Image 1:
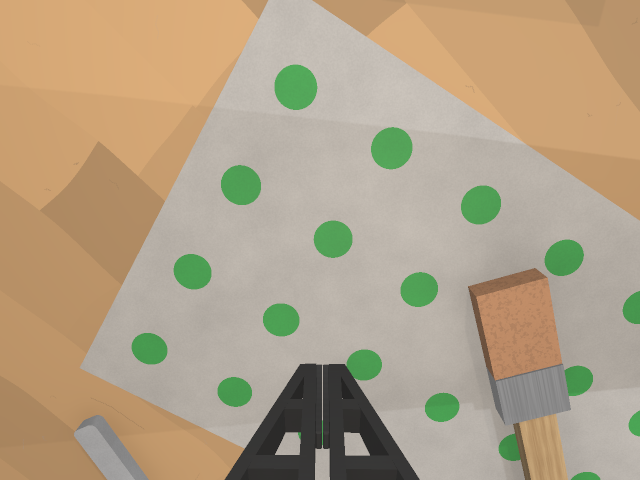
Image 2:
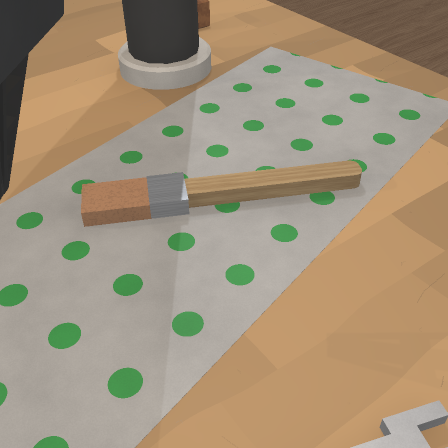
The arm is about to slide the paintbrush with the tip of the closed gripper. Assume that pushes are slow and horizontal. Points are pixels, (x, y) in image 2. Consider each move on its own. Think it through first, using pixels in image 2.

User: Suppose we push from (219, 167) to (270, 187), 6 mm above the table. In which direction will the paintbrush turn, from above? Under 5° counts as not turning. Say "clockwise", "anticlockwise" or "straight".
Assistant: Center of mass: (206, 190)
Looking along the push, its line passes 29 mm left of the center of mass.
Pushing on the left turns it clockwise.
Answer: clockwise

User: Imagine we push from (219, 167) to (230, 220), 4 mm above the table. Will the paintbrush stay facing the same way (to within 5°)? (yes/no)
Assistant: Center of mass: (206, 190)
Looking along the push, its line passes 13 mm left of the center of mass.
Pushing on the left turns it clockwise.
Answer: no

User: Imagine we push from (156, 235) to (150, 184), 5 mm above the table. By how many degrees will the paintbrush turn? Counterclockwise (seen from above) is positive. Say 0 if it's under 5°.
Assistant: Center of mass: (206, 190)
Looking along the push, its line passes 38 mm left of the center of mass.
Pushing on the left turns it clockwise.
Answer: -21

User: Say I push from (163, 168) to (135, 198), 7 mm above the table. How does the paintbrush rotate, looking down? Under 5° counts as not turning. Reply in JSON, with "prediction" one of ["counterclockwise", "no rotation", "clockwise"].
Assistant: Center of mass: (206, 190)
Looking along the push, its line passes 40 mm right of the center of mass.
Pushing on the right turns it counterclockwise.
Answer: {"prediction": "counterclockwise"}

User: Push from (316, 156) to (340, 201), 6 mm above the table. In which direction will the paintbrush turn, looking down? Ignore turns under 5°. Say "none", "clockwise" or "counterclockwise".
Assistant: Center of mass: (206, 190)
Looking along the push, its line passes 88 mm left of the center of mass.
Pushing on the left turns it clockwise.
Answer: clockwise
